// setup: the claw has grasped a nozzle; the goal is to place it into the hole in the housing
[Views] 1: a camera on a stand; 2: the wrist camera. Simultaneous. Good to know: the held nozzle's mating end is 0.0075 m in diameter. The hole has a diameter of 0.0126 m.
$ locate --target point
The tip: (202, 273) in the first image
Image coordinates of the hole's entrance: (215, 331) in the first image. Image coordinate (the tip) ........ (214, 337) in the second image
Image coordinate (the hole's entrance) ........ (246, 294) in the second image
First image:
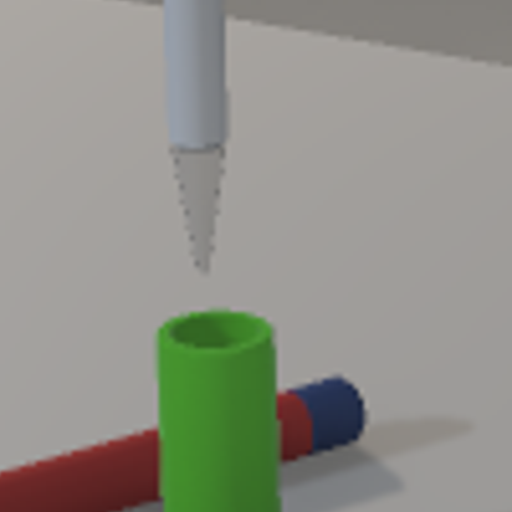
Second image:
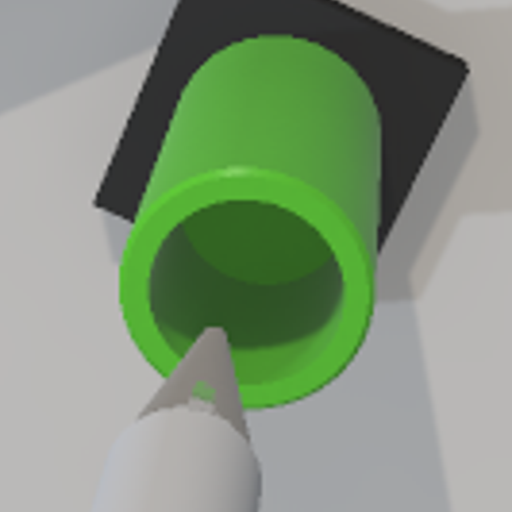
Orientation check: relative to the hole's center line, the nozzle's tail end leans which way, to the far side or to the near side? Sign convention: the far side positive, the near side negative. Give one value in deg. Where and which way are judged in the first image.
0

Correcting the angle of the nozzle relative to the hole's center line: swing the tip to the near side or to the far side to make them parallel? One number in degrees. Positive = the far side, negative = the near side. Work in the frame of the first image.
0

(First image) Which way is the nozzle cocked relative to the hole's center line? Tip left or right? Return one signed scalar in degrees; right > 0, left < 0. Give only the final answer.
0
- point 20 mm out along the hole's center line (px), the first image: (209, 196)
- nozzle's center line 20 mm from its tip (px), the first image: (198, 136)
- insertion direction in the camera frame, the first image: [-0.02, 0.92, 0.40]
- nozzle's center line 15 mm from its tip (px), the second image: (191, 441)
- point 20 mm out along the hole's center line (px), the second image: (220, 421)
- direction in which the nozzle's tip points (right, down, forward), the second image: [0.00, -0.44, 0.90]
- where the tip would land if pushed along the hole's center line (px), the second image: (225, 288)
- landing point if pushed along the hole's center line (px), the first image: (205, 331)
